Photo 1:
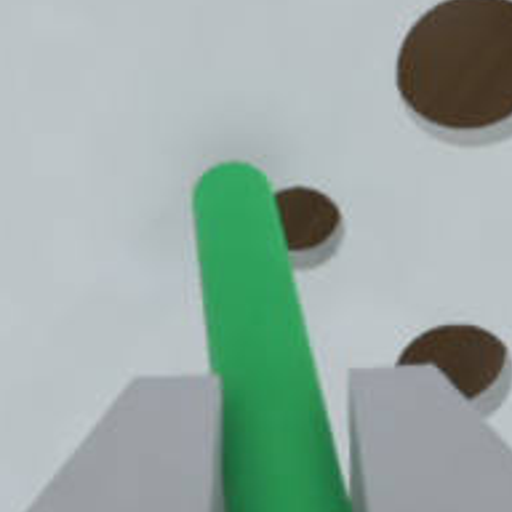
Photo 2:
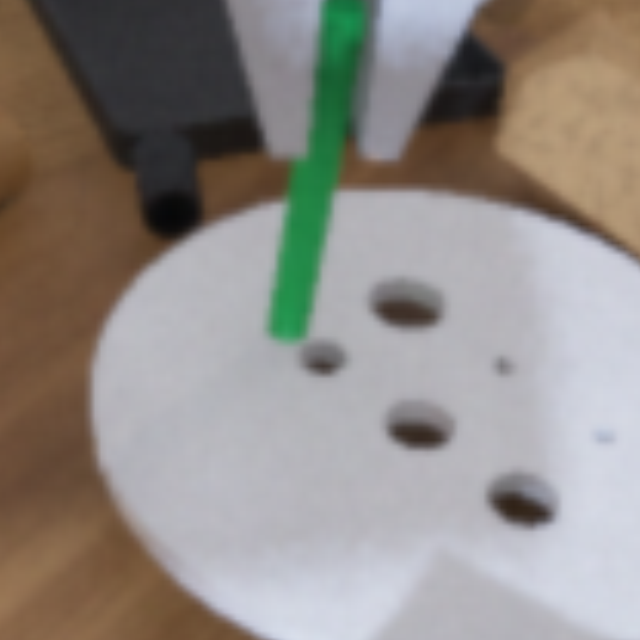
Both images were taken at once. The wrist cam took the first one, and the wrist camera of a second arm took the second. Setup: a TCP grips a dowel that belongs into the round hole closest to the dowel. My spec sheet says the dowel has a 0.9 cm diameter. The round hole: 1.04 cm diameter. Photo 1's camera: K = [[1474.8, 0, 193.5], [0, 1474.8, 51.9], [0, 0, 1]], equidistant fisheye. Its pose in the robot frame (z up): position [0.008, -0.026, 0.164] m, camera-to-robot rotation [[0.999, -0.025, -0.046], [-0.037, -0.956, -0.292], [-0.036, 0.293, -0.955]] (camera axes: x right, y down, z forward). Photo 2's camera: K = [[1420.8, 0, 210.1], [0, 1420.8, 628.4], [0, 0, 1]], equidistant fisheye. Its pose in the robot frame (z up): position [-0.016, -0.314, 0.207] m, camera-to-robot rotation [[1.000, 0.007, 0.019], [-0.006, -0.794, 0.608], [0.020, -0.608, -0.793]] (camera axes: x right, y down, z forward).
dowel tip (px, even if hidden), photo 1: [232, 198]
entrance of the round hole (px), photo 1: [297, 230]
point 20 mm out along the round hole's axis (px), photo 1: [303, 311]
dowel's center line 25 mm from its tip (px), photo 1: [249, 296]
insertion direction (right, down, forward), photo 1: [0.04, -0.29, 0.96]
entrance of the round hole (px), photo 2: [322, 356]
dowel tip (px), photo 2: [287, 330]
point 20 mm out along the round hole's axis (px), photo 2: [329, 281]
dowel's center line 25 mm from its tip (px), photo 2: [304, 234]
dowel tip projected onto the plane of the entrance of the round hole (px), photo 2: [286, 339]
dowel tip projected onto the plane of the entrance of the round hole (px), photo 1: [232, 189]
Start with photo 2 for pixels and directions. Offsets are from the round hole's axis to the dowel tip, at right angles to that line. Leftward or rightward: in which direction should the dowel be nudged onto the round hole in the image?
Rightward
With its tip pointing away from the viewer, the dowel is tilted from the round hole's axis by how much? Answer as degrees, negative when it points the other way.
-1
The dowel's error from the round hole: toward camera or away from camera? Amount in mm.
Away from camera, 4.4 mm.
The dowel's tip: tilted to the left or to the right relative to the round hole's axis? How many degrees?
4 deg left
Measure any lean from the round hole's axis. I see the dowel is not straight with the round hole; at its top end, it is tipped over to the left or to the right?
It is tipped to the right.
